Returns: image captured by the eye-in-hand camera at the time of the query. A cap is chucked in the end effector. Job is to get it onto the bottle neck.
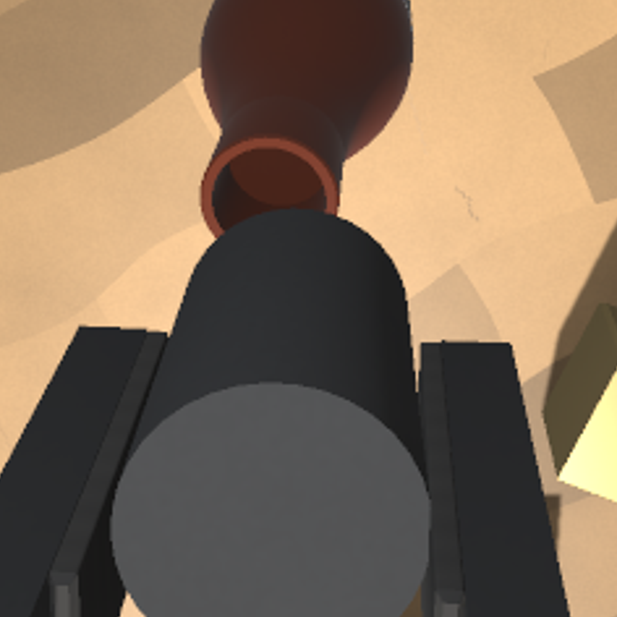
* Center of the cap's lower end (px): (296, 313)
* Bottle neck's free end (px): (269, 201)
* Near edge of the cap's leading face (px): (318, 208)
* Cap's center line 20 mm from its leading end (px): (274, 512)
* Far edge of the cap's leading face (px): (275, 414)
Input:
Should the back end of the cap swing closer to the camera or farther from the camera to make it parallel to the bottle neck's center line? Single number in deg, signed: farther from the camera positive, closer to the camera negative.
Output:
4
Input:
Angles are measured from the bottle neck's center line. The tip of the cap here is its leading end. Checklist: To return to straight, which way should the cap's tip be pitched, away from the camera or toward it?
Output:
The tip should be pitched 4° toward the camera.
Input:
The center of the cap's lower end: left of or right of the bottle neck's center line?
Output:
Right
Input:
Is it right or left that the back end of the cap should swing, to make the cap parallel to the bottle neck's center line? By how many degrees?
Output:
Left, 1 deg
